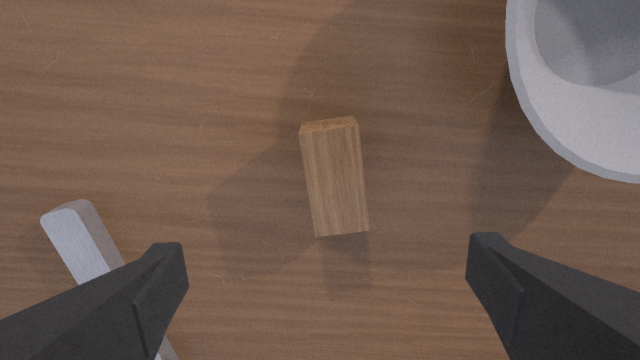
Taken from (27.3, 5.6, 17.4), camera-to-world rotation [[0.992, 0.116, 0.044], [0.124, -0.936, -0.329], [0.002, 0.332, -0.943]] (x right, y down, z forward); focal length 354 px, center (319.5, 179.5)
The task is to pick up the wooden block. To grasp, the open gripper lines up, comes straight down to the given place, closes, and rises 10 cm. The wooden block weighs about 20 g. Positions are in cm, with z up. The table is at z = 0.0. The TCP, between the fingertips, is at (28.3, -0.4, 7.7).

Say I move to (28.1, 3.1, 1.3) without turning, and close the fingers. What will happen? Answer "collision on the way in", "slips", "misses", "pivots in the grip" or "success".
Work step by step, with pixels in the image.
Open fingertips: (230, 119) and (426, 112)
Their height above the table: 1.3 cm
Way in: clear.
The fingers overlap it by 1.4 cm from their tips.
Width at the pads: 2.5 cm
Once gripped, the pads press on it head-on.
Weight: about 20 g
Center of mass: (334, 175), 2.4 cm horizontally from the middle of where it's gripped
The pads can hold that.
Answer: success
